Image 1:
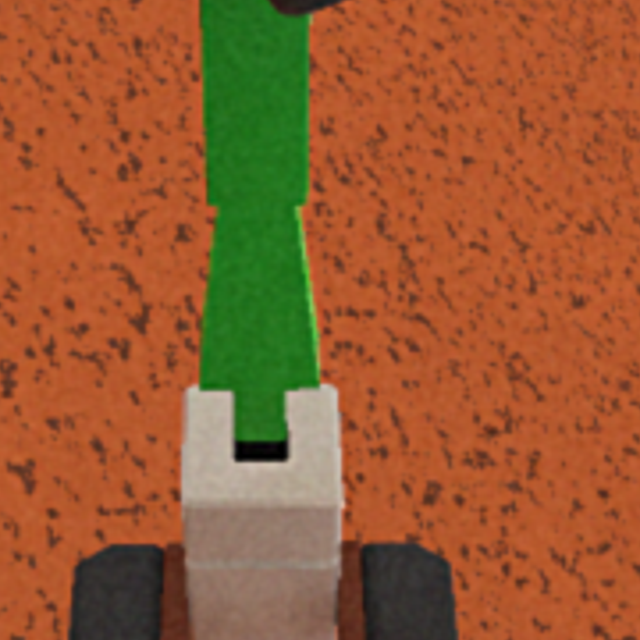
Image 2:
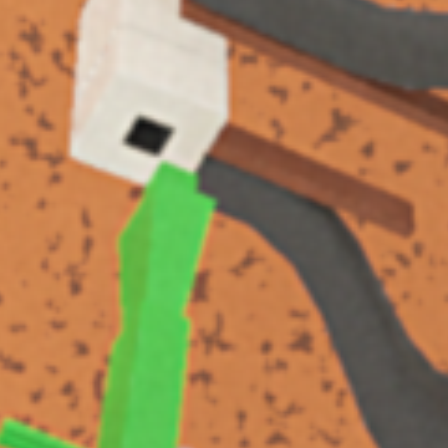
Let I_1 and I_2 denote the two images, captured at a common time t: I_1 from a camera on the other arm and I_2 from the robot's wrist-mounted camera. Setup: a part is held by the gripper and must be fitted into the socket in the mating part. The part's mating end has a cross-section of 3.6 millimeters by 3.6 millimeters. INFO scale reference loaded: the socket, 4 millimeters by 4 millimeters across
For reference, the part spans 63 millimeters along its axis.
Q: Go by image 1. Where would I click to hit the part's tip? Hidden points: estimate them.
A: [259, 422]
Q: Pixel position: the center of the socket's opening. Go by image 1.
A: [261, 440]
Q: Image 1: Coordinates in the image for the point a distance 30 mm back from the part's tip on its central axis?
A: [255, 51]
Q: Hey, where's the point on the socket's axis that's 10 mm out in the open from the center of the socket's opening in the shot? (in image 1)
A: [260, 345]
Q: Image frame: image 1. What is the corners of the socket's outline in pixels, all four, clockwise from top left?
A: [233, 419], [288, 419], [289, 462], [233, 462]
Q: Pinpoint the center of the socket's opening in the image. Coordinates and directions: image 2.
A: [148, 136]
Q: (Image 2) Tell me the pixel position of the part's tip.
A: [171, 179]
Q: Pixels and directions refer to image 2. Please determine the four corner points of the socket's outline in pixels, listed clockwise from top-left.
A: [137, 112], [177, 128], [158, 158], [119, 143]
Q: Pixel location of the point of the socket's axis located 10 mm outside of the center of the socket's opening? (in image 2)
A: [146, 207]
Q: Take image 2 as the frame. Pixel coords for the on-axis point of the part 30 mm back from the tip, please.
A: [140, 416]
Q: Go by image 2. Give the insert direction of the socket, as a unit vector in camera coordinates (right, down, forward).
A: [0.06, -0.66, 0.75]
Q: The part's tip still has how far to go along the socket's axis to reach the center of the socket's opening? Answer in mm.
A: 4.9 mm
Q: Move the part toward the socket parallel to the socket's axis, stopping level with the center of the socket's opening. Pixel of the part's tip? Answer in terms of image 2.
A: [171, 145]
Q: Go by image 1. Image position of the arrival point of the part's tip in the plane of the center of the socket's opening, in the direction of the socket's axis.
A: [260, 466]
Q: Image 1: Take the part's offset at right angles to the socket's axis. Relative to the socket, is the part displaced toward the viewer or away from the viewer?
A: Toward the viewer
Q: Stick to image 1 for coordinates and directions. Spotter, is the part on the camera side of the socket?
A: Yes
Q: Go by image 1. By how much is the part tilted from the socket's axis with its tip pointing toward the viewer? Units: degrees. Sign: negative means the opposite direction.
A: 4
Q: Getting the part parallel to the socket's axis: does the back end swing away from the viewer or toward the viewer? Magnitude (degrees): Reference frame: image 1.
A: Toward, 4 degrees
